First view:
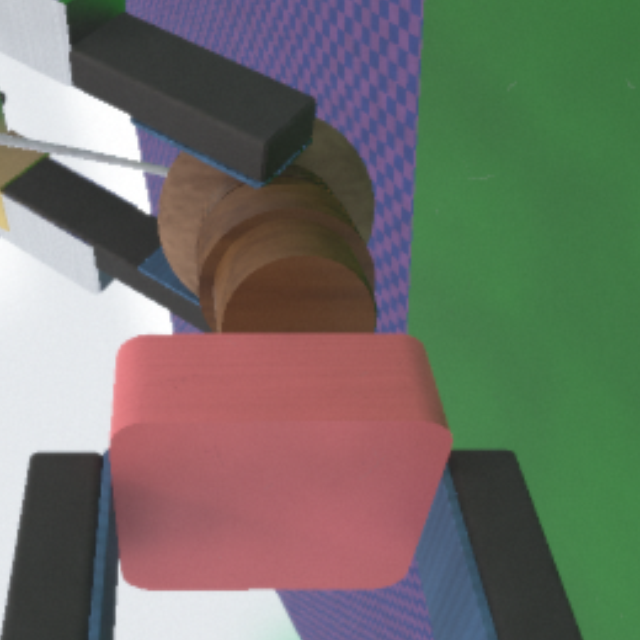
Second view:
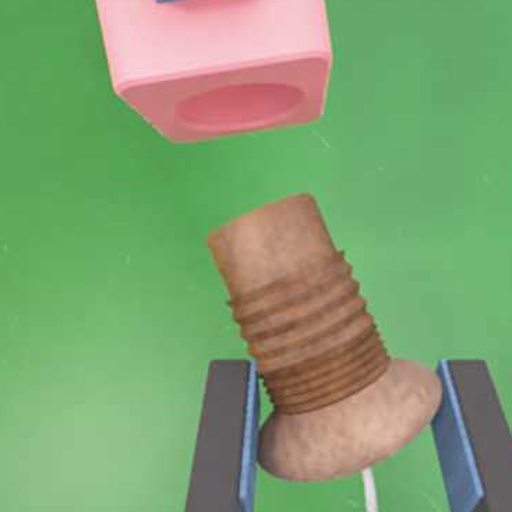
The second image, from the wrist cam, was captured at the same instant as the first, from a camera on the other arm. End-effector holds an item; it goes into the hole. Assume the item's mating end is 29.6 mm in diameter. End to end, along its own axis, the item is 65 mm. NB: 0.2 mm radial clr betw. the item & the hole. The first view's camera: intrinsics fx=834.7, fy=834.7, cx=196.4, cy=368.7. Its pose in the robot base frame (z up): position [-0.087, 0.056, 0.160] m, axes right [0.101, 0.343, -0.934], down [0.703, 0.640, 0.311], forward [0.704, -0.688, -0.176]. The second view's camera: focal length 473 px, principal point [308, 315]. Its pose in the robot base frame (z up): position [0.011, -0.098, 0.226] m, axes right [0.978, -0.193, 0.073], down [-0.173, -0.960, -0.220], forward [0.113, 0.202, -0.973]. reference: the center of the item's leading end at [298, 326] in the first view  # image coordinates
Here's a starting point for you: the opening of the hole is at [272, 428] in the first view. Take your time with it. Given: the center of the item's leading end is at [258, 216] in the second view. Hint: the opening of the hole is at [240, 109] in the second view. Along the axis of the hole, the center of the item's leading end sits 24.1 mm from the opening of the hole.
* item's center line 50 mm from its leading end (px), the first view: [268, 227]
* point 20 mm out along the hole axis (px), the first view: [264, 344]
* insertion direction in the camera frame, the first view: [0.01, 0.71, -0.71]
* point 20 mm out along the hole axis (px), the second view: [255, 196]
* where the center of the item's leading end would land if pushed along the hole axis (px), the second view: [241, 118]
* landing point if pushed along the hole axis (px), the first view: [313, 426]

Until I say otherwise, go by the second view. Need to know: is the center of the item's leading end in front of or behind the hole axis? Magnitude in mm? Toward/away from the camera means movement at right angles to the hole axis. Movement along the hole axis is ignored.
behind, 6.5 mm

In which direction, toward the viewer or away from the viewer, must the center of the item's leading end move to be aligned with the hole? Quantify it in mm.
toward, 6.5 mm

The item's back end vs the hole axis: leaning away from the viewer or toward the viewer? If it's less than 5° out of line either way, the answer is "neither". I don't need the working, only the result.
neither

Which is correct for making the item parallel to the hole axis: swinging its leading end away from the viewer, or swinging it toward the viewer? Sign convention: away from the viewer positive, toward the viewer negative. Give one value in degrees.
-2.0

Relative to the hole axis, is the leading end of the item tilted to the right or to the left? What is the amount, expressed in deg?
left, 14.3°

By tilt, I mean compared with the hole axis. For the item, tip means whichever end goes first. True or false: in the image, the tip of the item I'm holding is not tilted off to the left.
False

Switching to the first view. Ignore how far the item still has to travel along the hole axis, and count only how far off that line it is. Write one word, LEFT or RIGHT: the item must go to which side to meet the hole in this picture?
LEFT
